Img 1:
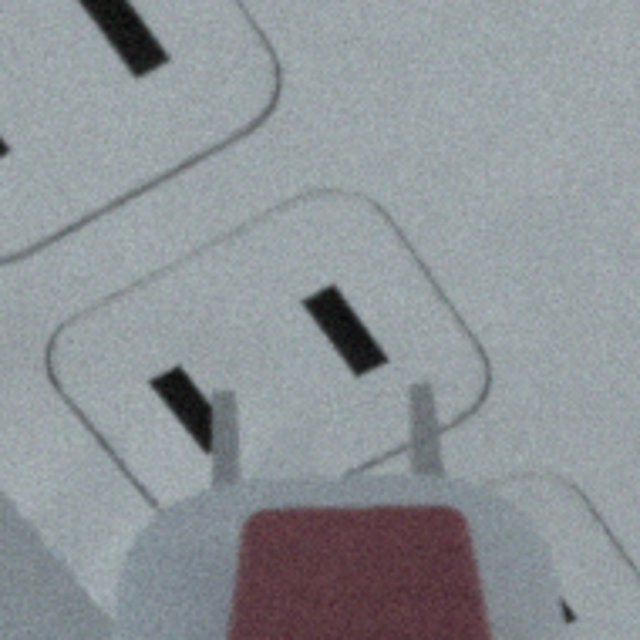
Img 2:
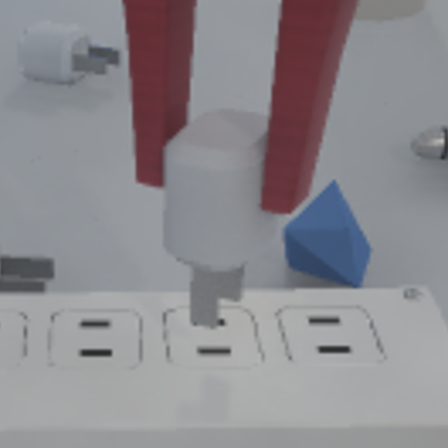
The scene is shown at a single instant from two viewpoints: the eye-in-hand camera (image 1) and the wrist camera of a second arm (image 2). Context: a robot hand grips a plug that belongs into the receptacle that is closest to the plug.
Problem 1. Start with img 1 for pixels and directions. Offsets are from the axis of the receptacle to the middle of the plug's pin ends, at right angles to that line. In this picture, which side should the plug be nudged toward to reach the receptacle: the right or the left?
It should be nudged toward the left.
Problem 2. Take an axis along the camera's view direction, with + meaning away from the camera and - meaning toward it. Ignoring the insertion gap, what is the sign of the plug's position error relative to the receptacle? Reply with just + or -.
-
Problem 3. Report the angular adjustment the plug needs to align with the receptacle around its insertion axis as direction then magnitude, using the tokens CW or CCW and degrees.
CCW 30
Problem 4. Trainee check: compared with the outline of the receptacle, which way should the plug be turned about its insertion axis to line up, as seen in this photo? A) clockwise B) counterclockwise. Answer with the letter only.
B
